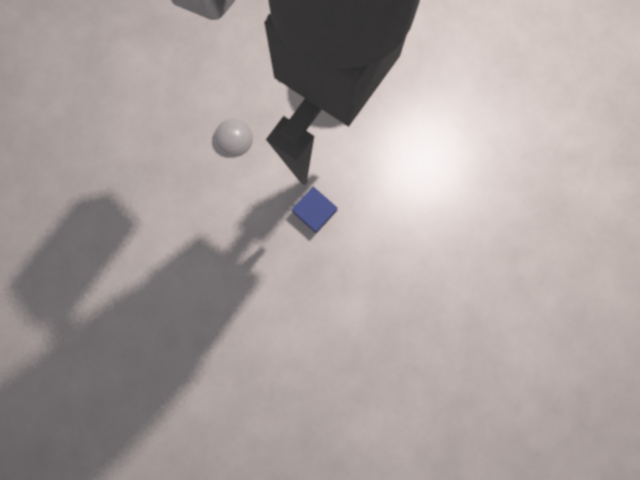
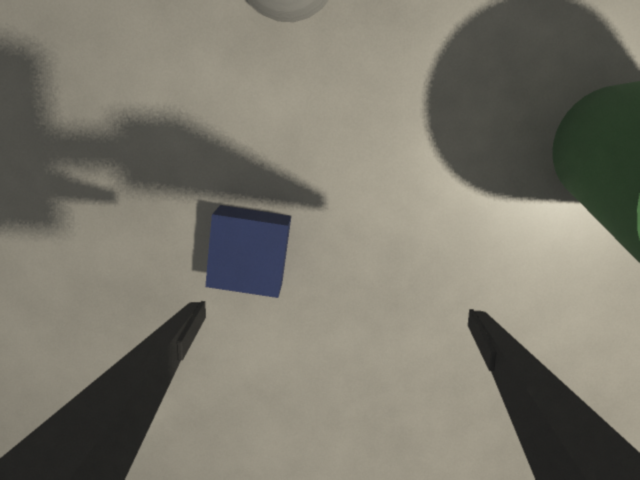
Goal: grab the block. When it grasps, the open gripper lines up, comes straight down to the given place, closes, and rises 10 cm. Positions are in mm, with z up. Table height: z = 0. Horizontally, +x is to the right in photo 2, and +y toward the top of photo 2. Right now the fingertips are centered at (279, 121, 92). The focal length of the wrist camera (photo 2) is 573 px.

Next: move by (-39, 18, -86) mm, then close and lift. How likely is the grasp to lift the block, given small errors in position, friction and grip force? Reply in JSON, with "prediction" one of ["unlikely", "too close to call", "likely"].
{"prediction": "unlikely"}
